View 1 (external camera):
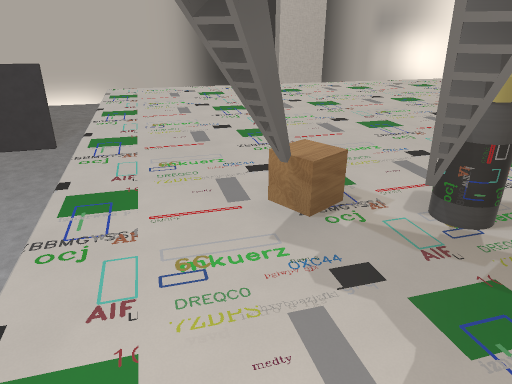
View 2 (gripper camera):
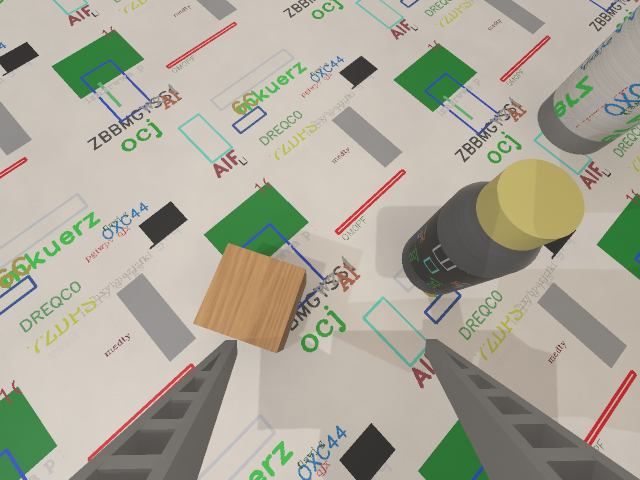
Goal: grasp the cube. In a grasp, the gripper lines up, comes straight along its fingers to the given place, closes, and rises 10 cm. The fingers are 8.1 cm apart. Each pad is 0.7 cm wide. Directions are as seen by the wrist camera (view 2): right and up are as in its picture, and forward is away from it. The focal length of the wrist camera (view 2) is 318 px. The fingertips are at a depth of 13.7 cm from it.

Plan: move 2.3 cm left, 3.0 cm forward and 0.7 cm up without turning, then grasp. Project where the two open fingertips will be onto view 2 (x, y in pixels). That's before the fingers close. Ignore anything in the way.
(208, 314) and (362, 313)

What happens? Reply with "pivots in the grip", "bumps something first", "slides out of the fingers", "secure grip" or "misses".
secure grip
